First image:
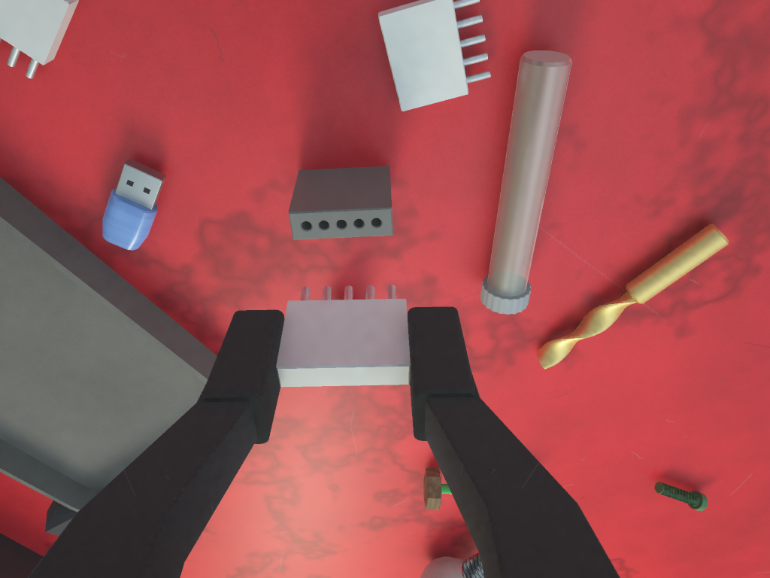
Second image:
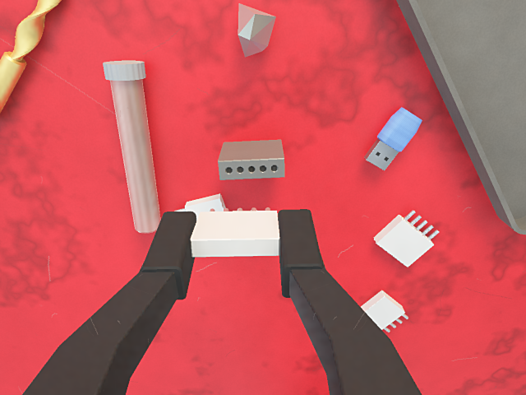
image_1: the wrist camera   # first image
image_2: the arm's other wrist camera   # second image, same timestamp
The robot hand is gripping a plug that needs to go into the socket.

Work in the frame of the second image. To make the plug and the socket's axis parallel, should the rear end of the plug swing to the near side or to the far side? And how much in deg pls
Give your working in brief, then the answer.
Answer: Leading end at [240, 210]
20 mm back along its center line: [236, 236]
If it were straight, that would be at [236, 239]
The difference has a component of 3.2 px to the near side
At about 2.69 px/mm, that's 3.2 / 2.69 = 1.2 mm
Its rear end leans asin(1.2 / 20) = 3° that way, so its leading end points to the far side
Answer: far side, 3°

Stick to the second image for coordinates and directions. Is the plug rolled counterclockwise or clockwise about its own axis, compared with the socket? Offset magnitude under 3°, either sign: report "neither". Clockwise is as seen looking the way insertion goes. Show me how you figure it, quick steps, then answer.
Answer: Across its leading end, its midline runs from [209, 210] to [270, 209]
Matched to the socket, that would run from [209, 211] to [270, 209]
So it's rolled about 2° clockwise
Answer: neither

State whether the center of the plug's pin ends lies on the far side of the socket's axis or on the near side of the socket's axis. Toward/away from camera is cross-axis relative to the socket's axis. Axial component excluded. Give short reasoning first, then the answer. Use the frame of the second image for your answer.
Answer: The second image: leading end at [240, 210], socket at [251, 169]
The first image: leading end at [348, 288], socket at [341, 224]
Let g be the gap along the axis, d the offset away from the second image's camera, and s the offset to the right in the second image
s ≈ -3.3 mm
In the second image it looks 15.1 mm out along the axis: 0.37 g + 0.93 d + 0.03 s = 15.1
In the first image it looks 14.8 mm out along the axis: 0.51 g - 0.86 d + 0.03 s = 14.8
Solving: g = 34.0 mm, d = 2.8 mm
Answer: far side
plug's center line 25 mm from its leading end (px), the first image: [344, 368]
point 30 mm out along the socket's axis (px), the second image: [249, 198]
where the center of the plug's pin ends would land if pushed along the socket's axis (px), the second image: [243, 174]
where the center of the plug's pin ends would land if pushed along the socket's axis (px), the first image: [353, 216]

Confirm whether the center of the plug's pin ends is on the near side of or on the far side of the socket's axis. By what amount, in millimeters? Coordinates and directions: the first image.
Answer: near side, 2.9 mm
